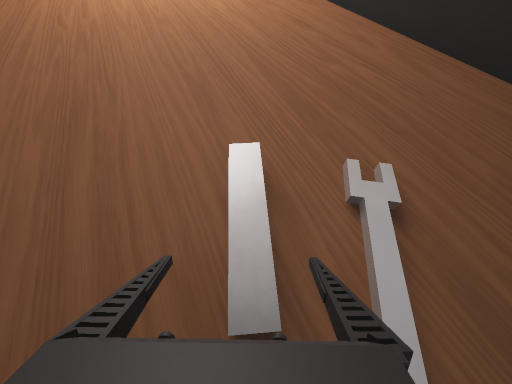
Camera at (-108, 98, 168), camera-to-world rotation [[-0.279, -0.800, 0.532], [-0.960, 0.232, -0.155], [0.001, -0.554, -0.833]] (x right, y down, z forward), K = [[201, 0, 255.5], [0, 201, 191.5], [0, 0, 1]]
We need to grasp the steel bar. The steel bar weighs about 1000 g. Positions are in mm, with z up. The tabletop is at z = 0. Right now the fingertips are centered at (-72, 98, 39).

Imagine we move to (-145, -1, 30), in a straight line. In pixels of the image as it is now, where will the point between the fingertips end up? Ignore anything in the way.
(446, 343)

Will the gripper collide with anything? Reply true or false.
false

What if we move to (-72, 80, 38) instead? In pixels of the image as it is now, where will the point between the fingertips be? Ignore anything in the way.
(267, 253)
